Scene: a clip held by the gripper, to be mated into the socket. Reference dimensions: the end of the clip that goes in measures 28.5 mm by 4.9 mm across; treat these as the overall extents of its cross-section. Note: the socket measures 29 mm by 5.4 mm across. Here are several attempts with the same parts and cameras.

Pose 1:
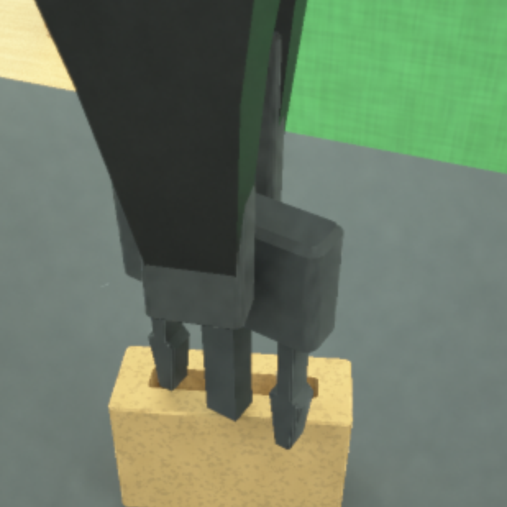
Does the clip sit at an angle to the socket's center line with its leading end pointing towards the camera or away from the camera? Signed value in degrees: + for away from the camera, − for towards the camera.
5
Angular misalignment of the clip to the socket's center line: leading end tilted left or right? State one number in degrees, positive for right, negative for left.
1
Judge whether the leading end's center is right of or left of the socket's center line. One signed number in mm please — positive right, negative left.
-0.7
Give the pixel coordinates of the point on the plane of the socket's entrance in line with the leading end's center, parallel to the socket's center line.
(229, 410)

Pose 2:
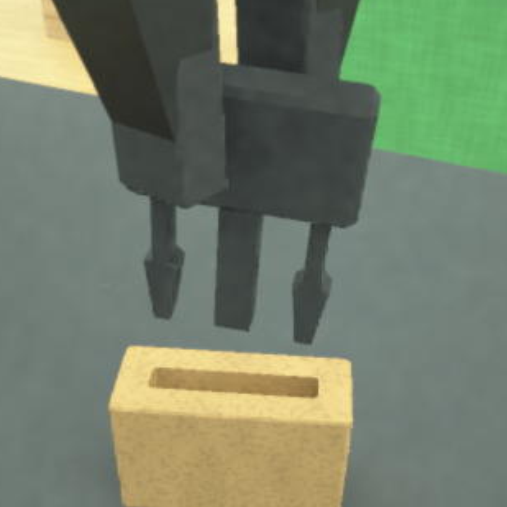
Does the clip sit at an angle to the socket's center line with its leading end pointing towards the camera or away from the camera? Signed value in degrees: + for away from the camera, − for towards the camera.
5
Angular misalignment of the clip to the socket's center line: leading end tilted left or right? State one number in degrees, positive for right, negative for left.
-3
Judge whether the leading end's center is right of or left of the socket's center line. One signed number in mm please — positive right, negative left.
0.1
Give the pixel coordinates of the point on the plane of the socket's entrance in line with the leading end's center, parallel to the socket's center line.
(234, 382)

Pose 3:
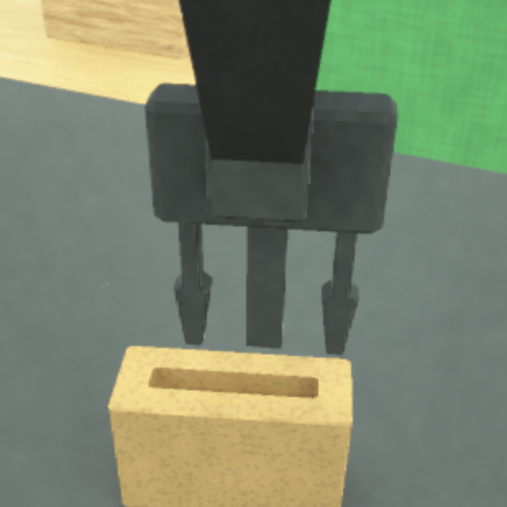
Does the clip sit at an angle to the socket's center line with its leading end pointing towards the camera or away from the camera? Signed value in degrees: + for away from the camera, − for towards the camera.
1
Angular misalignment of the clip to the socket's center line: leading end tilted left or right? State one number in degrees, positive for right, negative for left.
0
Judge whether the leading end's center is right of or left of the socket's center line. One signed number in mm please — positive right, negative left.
5.1
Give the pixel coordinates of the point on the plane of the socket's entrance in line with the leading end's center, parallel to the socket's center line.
(263, 383)

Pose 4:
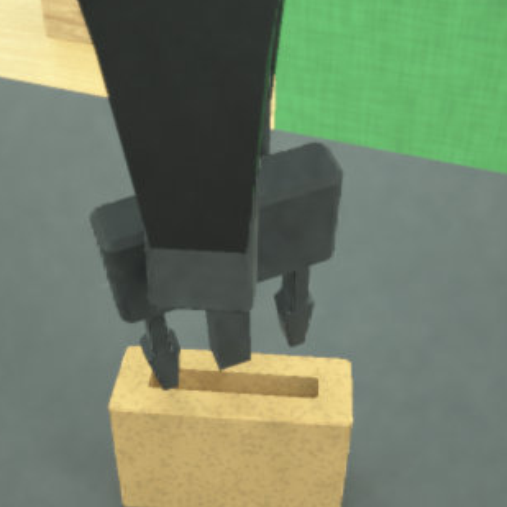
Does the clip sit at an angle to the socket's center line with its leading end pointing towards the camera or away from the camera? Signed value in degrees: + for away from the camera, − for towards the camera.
19
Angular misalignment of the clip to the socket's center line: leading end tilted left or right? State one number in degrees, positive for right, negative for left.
2
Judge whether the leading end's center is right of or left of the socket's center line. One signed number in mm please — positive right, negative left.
-0.5
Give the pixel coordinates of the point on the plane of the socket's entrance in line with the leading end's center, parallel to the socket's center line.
(230, 373)

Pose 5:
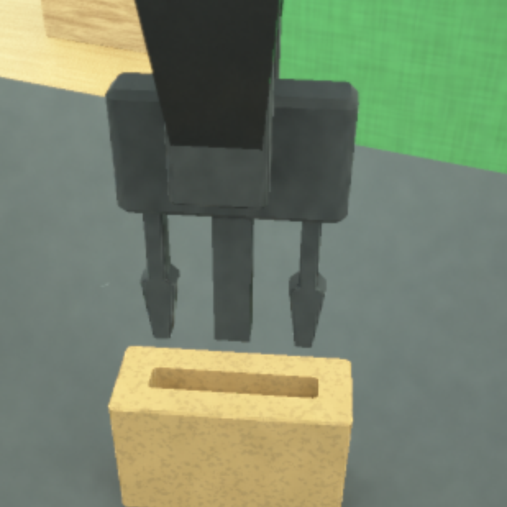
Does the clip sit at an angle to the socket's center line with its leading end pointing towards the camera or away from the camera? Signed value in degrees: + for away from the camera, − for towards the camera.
0
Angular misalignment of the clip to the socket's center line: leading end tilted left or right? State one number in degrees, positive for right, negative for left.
0
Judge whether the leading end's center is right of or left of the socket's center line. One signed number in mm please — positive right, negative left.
0.0
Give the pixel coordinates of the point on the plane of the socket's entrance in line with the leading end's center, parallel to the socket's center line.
(233, 382)

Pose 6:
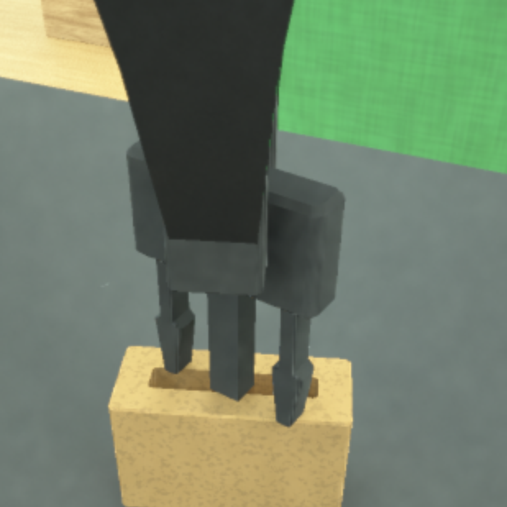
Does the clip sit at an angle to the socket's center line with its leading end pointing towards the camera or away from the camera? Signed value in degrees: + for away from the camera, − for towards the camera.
0
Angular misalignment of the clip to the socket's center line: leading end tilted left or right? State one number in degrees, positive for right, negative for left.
0
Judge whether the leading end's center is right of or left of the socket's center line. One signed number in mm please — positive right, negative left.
-0.3
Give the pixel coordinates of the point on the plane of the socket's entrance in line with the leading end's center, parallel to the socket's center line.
(232, 391)

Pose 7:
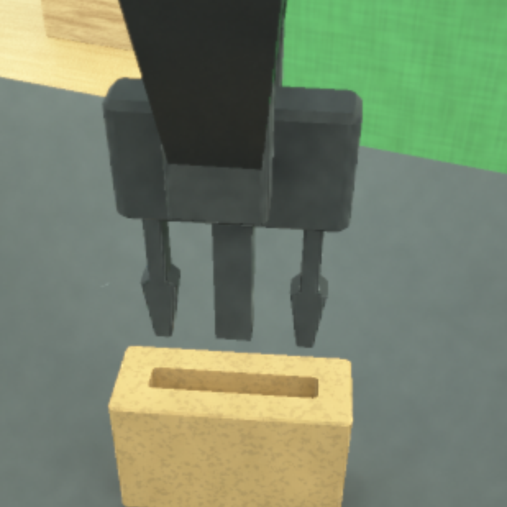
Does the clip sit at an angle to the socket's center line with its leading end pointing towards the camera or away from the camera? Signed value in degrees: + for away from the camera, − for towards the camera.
5
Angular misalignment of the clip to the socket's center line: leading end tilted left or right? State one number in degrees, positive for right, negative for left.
0
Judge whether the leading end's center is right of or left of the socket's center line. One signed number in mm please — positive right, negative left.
0.2
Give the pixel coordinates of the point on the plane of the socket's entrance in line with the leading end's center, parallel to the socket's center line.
(235, 382)

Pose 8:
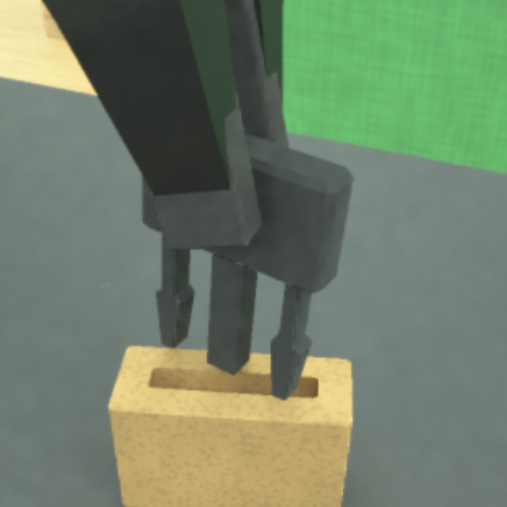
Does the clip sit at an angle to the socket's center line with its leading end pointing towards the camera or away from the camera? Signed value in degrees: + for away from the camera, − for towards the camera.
0
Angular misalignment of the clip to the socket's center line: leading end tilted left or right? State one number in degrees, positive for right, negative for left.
-4
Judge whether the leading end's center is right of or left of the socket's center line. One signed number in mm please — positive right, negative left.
-1.0
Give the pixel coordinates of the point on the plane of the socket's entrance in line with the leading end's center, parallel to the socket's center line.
(228, 367)
